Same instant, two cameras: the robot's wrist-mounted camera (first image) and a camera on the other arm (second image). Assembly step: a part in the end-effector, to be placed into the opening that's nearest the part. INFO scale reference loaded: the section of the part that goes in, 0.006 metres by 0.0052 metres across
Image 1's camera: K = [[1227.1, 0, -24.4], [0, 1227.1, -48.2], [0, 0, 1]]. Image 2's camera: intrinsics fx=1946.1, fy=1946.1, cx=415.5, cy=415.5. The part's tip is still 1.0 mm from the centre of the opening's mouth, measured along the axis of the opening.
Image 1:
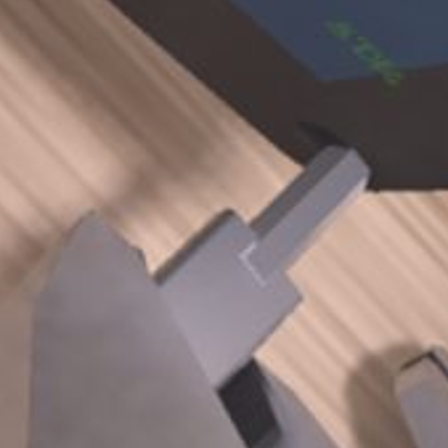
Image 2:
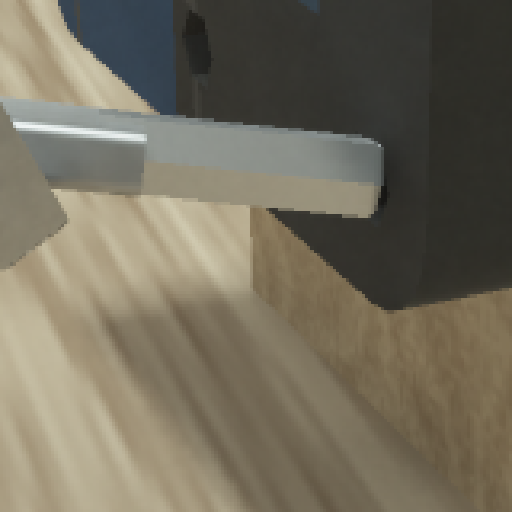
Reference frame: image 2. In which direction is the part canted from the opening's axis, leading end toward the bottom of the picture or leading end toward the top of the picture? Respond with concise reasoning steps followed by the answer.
Leading end at [375, 178]
20 mm back along its center line: [89, 148]
If it were straight, that would be at [105, 223]
The difference has a component of 78.1 px toward the top of the picture
At about 14.96 px/mm, that's 78.1 / 14.96 = 5.2 mm
Its rear end leans asin(5.2 / 20) = 15° that way, so its leading end points toward the bottom of the picture
=> down
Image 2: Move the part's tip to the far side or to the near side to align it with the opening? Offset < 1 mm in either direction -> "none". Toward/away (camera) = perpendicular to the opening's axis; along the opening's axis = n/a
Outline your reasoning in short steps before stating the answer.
Image 2: leading end at [375, 178], opening at [367, 180]
Image 1: leading end at [348, 165], opening at [321, 139]
Let g be the gap along the axis, d the offset away from image 2's camera, and s the offset downward in image 2
s ≈ 0.0 mm
In image 2 it looks -0.6 mm out along the axis: 0.91 g + 0.41 d = -0.6
In image 1 it looks 3.7 mm across the axis (right is positive): -1.0 d - 0.09 s = 3.7
Solving: g = 1.0 mm, d = -3.7 mm
=> far side
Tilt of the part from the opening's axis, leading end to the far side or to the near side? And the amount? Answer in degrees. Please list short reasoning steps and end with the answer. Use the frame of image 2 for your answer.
If it were straight, the part would be seen about 66° from end-on
It's seen about 80° from end-on
Its rear end leans 80 - 66 = 14° to the far side, so its leading end points to the near side
=> near side, 14°
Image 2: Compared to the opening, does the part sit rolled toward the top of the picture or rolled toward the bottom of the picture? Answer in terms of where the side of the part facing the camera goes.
up
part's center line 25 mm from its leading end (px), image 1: [206, 309]
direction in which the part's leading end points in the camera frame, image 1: [0.71, -0.46, 0.53]
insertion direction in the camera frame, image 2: [0.89, -0.20, 0.41]
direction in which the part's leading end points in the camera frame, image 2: [0.98, 0.08, 0.21]
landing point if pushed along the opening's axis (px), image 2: [388, 176]
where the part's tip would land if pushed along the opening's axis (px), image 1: [352, 158]
